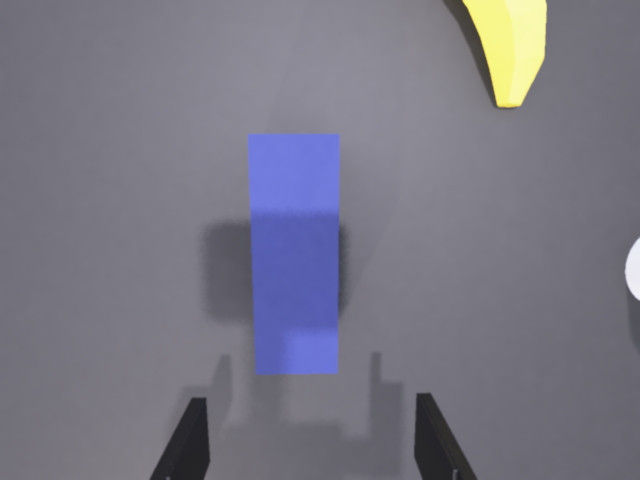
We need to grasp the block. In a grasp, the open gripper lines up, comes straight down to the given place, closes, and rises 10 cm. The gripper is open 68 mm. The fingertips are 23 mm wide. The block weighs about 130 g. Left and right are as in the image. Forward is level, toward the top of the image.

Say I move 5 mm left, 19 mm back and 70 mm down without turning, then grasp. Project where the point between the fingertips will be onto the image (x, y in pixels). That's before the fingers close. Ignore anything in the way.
(302, 371)

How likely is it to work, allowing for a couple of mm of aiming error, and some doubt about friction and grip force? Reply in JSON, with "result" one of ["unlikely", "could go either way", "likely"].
{"result": "unlikely"}
